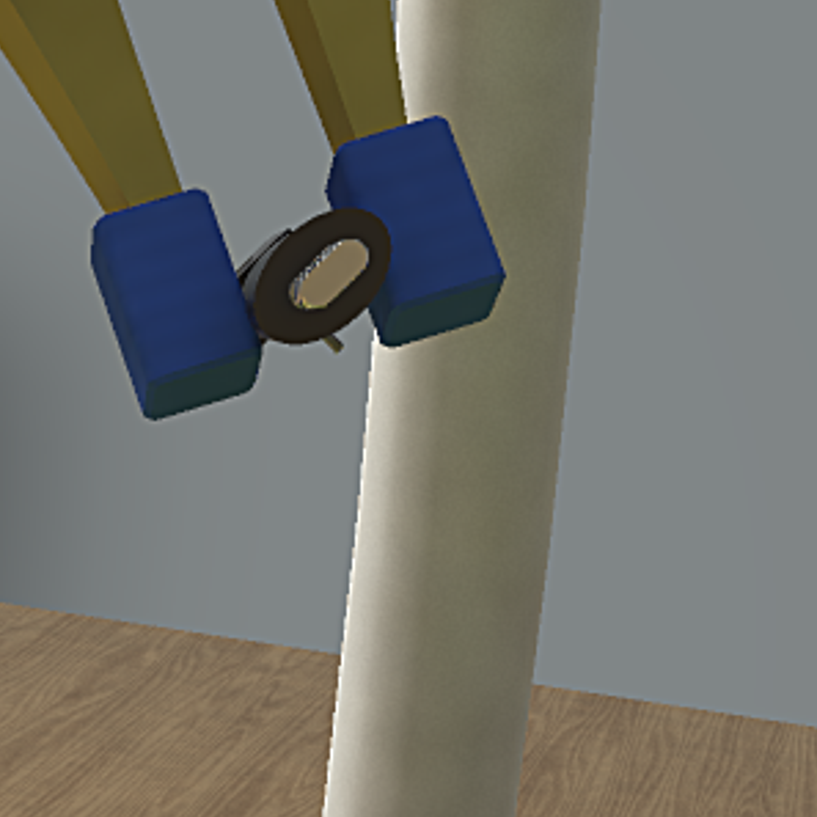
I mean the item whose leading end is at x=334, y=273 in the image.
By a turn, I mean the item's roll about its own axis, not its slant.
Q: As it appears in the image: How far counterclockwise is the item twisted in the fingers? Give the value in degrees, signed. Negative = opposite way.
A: 28
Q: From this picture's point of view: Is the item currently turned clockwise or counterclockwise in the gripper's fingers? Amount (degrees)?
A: Counterclockwise, 28°
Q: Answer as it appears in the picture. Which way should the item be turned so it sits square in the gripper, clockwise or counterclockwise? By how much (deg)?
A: Clockwise, 28°
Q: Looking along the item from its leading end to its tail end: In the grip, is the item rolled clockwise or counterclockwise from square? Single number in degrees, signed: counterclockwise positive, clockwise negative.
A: 28
